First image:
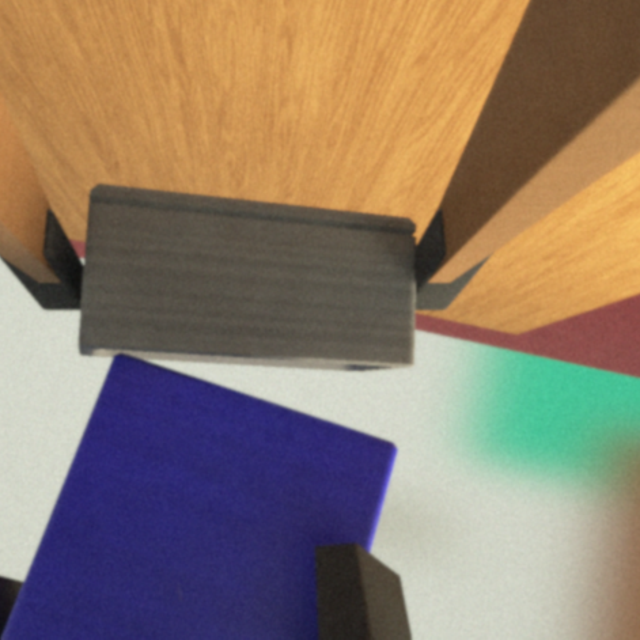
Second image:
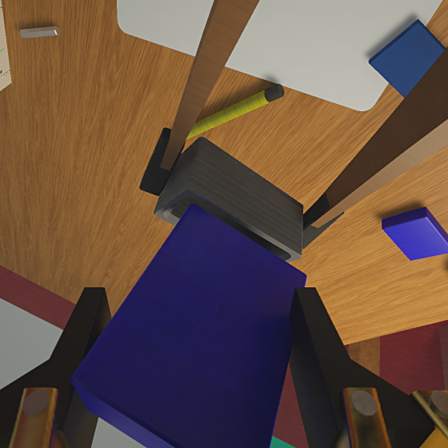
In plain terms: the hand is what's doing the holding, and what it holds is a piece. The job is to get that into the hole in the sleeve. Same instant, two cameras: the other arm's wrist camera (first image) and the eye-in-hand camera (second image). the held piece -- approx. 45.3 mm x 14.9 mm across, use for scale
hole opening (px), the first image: x=240, y=361
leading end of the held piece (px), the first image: x=254, y=403
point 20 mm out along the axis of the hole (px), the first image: x=235, y=481
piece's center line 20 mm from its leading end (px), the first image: x=213, y=527
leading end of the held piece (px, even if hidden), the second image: x=240, y=249
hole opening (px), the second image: x=228, y=236
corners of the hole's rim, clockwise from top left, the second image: x=165, y=215, x=189, y=198, x=288, y=256, x=259, y=266
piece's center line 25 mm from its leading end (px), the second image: x=214, y=307
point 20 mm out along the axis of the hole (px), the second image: x=220, y=287
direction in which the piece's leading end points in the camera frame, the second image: [0.38, -0.59, 0.71]
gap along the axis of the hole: 7.0 mm
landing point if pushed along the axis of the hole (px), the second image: x=243, y=232
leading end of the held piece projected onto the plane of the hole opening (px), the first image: x=256, y=359
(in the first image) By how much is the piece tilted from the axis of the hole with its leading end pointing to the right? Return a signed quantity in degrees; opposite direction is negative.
16
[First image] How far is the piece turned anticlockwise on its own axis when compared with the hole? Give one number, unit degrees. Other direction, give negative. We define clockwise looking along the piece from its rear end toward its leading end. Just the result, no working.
16
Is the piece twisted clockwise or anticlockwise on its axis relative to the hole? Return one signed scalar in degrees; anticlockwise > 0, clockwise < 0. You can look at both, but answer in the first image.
16
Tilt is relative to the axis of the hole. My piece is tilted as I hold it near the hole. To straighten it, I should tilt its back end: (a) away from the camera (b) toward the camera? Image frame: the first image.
a
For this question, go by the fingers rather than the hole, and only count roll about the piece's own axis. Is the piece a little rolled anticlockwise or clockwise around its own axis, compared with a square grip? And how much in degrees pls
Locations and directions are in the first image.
24 degrees clockwise
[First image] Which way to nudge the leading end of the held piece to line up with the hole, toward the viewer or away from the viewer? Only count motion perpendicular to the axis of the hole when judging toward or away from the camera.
away
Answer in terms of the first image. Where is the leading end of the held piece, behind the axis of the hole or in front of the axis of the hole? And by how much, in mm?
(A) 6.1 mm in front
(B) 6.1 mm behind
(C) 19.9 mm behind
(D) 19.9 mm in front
A
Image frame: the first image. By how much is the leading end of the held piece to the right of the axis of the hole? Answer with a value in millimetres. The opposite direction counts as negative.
2.6
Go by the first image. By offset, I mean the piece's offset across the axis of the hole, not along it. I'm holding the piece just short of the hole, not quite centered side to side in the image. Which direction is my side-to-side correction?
Leftward.
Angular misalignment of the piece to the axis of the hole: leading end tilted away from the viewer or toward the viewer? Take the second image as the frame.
away
